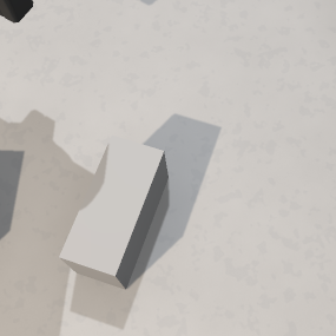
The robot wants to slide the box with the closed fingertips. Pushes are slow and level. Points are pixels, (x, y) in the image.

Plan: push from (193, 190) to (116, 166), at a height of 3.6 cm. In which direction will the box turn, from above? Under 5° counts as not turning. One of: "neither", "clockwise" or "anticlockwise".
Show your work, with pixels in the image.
In the image, it goes mostly left.
The center of mass is at (119, 213). Projected to the push's height, it's at (115, 206).
The push's line passes above the center of mass.
Pushing left, above the center of mass, turns it counterclockwise.
Answer: anticlockwise
